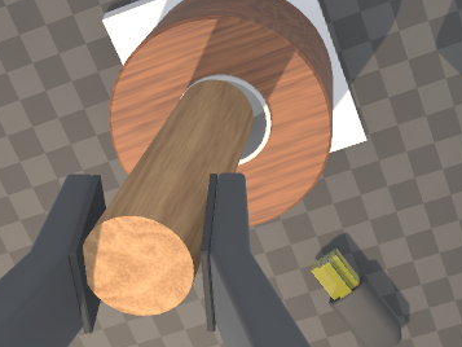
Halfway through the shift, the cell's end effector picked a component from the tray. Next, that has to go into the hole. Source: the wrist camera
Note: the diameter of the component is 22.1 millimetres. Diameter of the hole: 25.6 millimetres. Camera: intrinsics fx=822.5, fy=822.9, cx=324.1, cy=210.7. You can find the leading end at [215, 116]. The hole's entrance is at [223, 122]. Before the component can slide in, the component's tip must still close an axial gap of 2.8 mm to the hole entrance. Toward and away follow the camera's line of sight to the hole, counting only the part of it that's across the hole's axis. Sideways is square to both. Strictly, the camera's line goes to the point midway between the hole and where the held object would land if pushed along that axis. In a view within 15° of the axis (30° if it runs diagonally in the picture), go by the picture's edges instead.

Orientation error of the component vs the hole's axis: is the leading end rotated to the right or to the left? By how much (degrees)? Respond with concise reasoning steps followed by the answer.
Leading end at [215, 116]
50 mm back along its center line: [179, 186]
If it were straight, that would be at [187, 184]
The difference has a component of 7.2 px to the left
At about 4.31 px/mm, that's 7.2 / 4.31 = 1.7 mm
Its back end leans asin(1.7 / 50) = 2° that way, so its leading end points to the right
Answer: right, 2°
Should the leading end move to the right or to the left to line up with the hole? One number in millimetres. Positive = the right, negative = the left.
2.6
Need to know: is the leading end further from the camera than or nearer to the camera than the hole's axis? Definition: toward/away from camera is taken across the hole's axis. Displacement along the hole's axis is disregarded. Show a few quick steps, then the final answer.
Leading end at [215, 116], hole at [223, 122]
Gap along the axis ≈ 2.8 mm
Pushed straight in, it lands at [216, 113]
Its miss has a component of 5.8 px nearer to the camera
Scale that way ≈ 3.2 px/mm
Offset = 5.8 / 3.2 = 1.8 mm
Answer: nearer
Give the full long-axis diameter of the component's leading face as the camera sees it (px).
77 px
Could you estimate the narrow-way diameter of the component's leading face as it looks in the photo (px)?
70 px
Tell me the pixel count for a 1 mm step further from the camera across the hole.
3.2
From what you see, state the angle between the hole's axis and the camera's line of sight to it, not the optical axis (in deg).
20°
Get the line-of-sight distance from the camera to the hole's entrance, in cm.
24.6 cm
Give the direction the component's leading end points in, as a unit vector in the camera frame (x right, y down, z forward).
[0.05, -0.43, 0.90]
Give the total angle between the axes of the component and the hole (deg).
2°
